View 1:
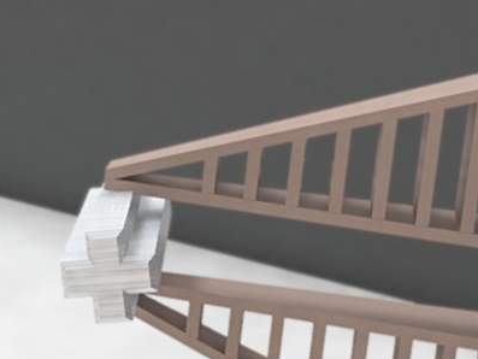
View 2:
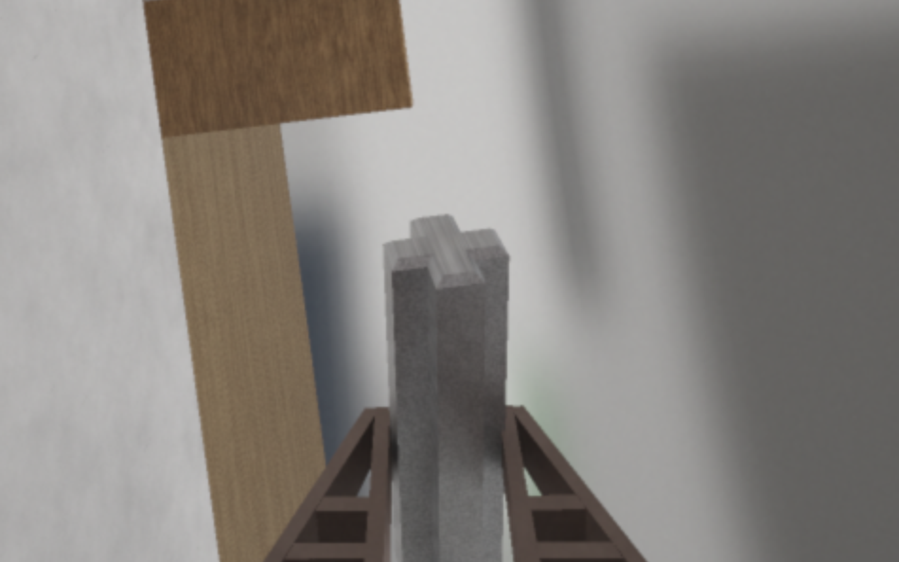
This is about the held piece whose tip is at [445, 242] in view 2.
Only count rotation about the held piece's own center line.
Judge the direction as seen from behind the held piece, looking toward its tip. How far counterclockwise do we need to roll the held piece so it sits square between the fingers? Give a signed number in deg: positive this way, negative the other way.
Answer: 12
